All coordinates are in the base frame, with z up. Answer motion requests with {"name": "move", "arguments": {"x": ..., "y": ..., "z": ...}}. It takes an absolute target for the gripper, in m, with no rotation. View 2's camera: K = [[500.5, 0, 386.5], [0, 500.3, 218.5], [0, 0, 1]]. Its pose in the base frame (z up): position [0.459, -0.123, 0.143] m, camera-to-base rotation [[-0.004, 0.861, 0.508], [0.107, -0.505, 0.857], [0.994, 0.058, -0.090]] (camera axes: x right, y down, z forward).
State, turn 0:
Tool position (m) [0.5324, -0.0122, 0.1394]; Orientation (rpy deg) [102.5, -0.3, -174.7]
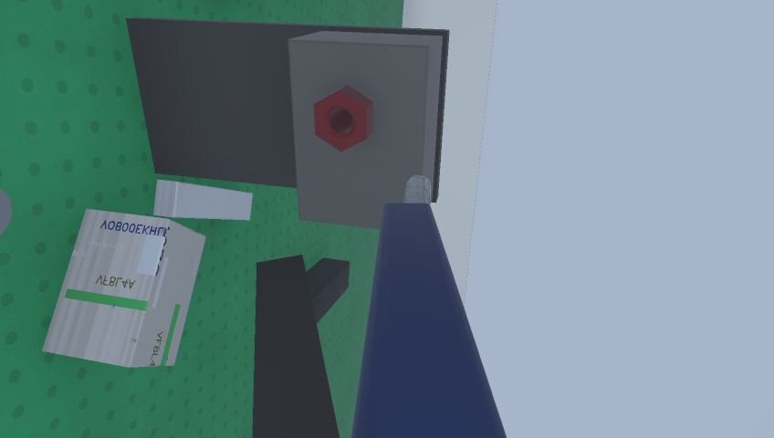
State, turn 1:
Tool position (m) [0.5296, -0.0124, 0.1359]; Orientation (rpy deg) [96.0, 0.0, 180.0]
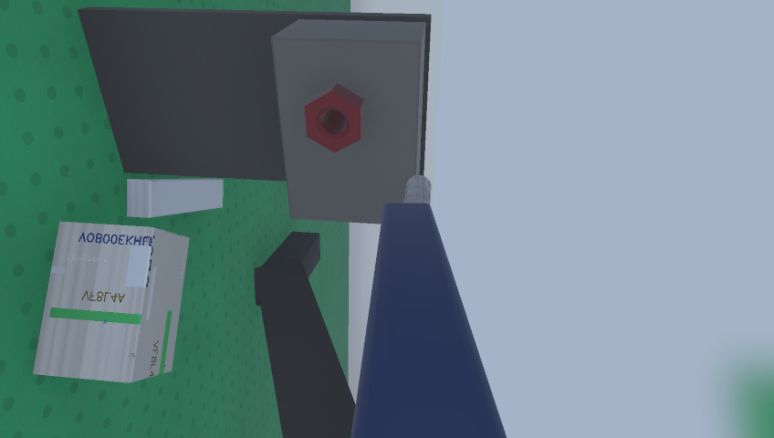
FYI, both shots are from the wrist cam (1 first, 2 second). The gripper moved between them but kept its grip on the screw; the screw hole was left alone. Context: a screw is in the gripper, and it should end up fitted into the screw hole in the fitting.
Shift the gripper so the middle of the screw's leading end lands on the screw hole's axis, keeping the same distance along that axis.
{"name": "move", "arguments": {"x": 0.5138, "y": -0.0124, "z": 0.1073}}

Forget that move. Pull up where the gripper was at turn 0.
[0.5324, -0.0122, 0.1394]

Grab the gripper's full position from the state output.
[0.5296, -0.0124, 0.1359]

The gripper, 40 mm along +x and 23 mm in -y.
{"name": "move", "arguments": {"x": 0.5696, "y": -0.0354, "z": 0.1359}}
